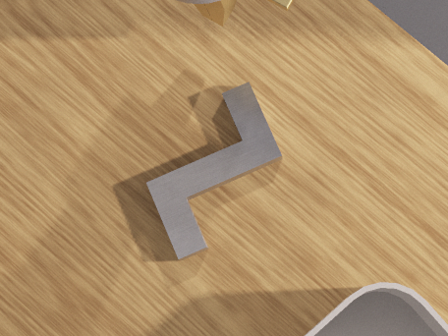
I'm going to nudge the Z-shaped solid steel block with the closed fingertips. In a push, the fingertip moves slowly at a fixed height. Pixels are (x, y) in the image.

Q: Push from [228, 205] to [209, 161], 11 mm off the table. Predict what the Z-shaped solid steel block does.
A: It slides along with almost no turn.
